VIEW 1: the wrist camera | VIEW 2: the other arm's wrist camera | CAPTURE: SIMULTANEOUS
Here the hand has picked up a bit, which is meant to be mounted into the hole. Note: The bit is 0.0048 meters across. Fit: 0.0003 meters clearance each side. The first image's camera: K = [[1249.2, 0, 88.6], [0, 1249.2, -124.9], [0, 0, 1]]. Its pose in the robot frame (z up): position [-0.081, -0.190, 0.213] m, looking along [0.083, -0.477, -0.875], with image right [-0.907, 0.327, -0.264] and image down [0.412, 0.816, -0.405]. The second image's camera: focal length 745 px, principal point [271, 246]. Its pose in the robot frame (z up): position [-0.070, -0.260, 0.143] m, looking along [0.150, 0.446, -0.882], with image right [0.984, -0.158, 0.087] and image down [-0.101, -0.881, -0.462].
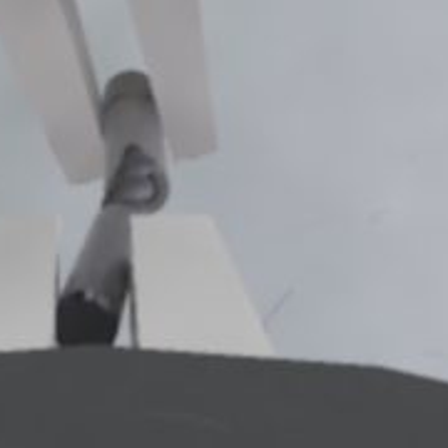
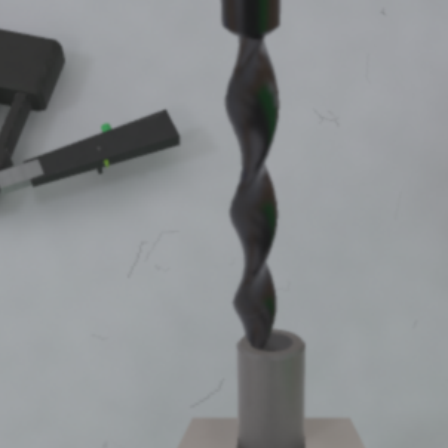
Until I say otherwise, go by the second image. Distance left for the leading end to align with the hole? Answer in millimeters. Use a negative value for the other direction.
-1.9
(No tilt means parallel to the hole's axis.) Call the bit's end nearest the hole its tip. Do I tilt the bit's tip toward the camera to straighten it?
Yes.
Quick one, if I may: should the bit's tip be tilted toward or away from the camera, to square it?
Toward
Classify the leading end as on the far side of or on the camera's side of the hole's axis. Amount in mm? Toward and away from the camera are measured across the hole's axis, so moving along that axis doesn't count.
6.2 mm to the camera's side
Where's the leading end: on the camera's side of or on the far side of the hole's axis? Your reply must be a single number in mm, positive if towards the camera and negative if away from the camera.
6.2
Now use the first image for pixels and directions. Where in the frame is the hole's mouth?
[137, 190]
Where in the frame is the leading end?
[140, 160]
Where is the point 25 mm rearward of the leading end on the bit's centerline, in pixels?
[125, 204]
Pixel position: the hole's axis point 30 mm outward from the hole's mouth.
[146, 349]
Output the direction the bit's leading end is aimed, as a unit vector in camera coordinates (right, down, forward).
[0.10, 0.05, 0.99]
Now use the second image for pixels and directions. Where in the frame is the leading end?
[254, 334]
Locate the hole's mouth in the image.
[271, 342]
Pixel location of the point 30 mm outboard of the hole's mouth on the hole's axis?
[271, 90]
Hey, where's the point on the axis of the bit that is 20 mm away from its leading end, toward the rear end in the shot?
[253, 186]
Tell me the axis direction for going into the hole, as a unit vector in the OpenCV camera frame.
[0.00, 0.95, 0.31]
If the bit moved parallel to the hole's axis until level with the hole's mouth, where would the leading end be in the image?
[255, 365]
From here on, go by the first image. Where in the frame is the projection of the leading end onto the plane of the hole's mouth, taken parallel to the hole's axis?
[139, 144]
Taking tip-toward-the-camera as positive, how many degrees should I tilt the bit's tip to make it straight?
21 degrees
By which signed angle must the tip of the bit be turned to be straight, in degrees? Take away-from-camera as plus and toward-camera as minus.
-21°
